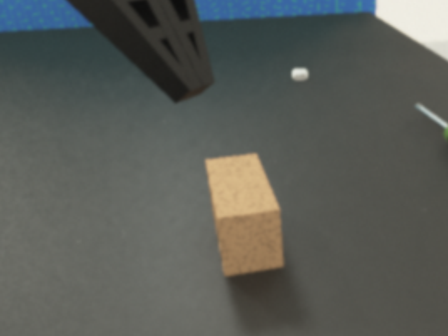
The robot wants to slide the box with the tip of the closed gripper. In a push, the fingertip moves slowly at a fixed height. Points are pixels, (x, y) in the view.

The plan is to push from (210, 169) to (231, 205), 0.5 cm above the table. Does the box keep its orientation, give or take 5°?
Yes
